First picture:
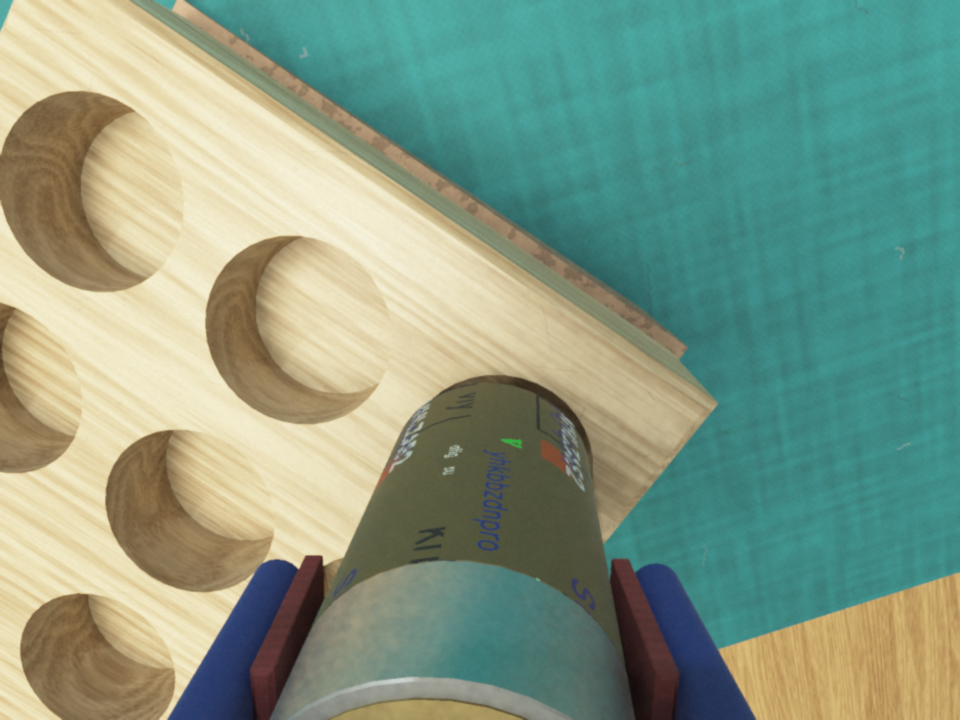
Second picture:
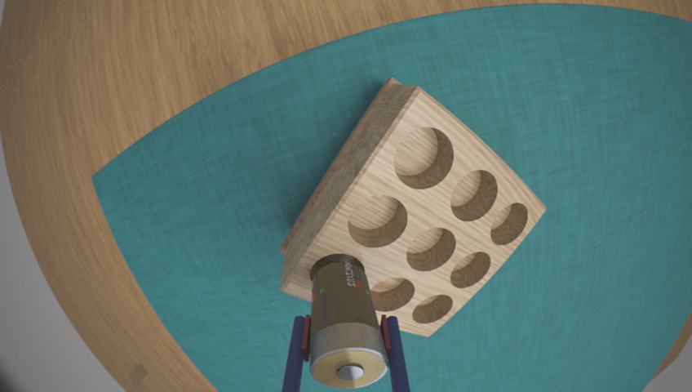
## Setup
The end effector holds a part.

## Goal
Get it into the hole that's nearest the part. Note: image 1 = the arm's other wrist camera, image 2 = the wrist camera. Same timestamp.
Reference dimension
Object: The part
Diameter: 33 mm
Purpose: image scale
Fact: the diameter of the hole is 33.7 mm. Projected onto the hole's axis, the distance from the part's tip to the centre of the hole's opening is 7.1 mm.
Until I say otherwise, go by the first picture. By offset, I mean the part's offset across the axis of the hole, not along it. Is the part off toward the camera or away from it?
toward
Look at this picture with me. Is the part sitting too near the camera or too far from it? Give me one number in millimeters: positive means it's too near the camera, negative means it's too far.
+1.2 mm
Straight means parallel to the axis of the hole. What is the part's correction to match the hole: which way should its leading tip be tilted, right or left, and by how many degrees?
Right, 2 degrees
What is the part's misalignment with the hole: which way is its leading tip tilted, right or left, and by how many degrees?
Left, 2 degrees
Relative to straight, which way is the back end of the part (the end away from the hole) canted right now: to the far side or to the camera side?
Far side
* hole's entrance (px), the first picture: (497, 466)
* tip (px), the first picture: (489, 474)
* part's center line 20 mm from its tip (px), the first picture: (481, 544)
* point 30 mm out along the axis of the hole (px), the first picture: (482, 552)
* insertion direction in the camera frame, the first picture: [0.09, -0.22, 0.97]
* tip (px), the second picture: (340, 284)
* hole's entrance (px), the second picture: (337, 275)
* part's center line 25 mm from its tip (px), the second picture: (343, 314)
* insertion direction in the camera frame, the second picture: [-0.10, -0.42, 0.90]
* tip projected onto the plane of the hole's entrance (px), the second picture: (339, 276)
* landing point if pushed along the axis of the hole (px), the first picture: (492, 458)
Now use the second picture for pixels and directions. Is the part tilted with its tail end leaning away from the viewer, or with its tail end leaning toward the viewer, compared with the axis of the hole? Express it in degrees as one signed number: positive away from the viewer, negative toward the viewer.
-6
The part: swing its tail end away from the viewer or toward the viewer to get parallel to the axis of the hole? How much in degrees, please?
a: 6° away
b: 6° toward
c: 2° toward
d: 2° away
a
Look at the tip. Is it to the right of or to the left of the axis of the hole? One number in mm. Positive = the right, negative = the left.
+0.8
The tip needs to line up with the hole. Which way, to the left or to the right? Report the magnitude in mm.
0.8 mm left
